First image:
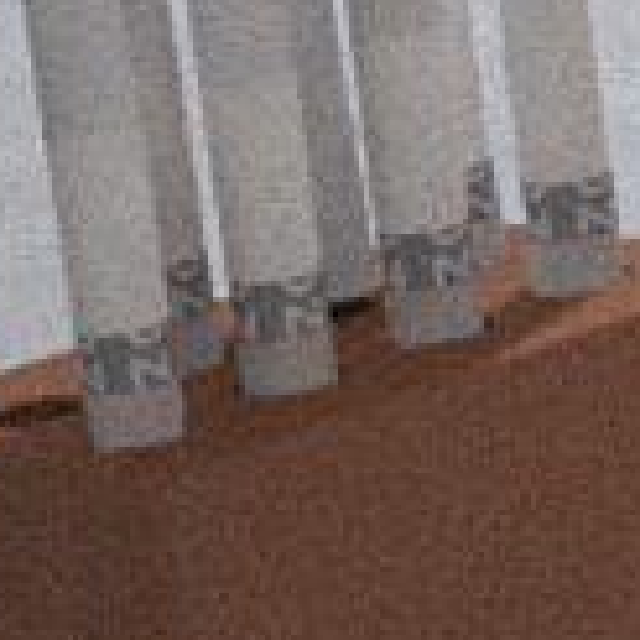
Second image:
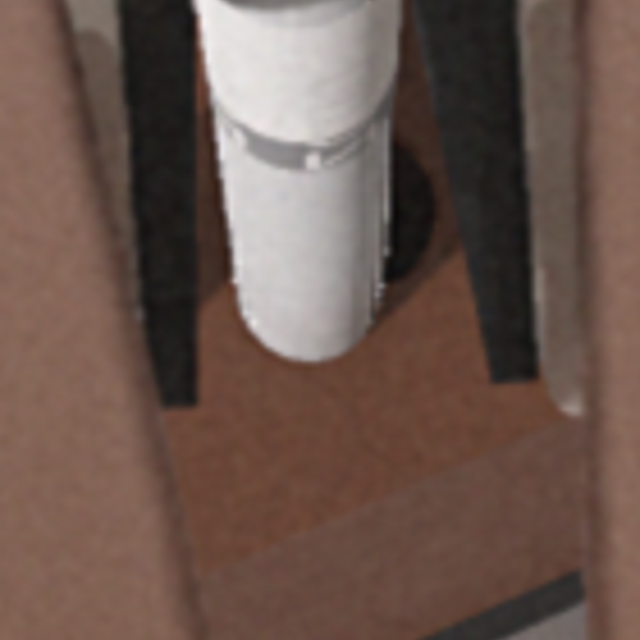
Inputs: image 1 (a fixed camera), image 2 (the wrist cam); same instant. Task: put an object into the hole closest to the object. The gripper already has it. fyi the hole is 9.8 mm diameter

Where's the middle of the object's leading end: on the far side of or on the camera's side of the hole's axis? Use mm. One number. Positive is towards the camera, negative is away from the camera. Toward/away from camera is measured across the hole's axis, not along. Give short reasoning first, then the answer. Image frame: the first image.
The first image: leading end at [334, 293], hole at [321, 312]
The second image: leading end at [310, 289], hole at [356, 207]
Let g be the gap along the axis, d the offset away from the first image's camera, and s the offset to the right in the first image
s ≈ 1.5 mm
In the first image it looks 1.6 mm out along the axis: 0.97 g + 0.23 d = 1.6
In the second image it looks -4.9 mm out along the axis: 0.28 g - 0.94 d + 0.21 s = -4.9
Solving: g = 0.3 mm, d = 5.6 mm
So: -5.6
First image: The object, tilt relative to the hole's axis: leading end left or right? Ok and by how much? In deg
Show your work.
Leading end at [334, 293]
20 mm back along its center line: [302, 91]
If it were straight, that would be at [306, 92]
The difference has a component of 2.9 px left
At about 10.46 px/mm, that's 2.9 / 10.46 = 0.3 mm
Its tail end leans asin(0.3 / 20) = 1° that way, so its leading end points right
So: right, 1 degree
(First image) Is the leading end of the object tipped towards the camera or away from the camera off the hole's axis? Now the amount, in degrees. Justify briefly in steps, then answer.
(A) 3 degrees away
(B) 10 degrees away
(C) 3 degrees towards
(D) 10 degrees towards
If it were straight, the object would be seen about 77° from end-on
It's seen about 80° from end-on
Its tail end leans 80 - 77 = 3° away from the camera, so its leading end points towards the camera
So: C
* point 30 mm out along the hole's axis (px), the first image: [277, 6]
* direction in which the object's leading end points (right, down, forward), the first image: [0.19, 0.93, 0.30]
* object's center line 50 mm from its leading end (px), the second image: [302, 64]
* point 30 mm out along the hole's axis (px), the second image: [356, 46]
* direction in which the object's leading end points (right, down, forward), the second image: [0.02, 0.43, 0.90]
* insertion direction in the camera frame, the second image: [0.02, 0.48, 0.88]
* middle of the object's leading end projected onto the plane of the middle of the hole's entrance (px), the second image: [310, 291]
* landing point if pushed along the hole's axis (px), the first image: [335, 296]
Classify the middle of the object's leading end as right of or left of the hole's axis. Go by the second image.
left
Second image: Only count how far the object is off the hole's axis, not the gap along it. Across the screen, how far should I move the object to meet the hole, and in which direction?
2.8 mm to the right
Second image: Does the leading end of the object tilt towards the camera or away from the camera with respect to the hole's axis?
away
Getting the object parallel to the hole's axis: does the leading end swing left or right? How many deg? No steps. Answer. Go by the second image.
0 degrees
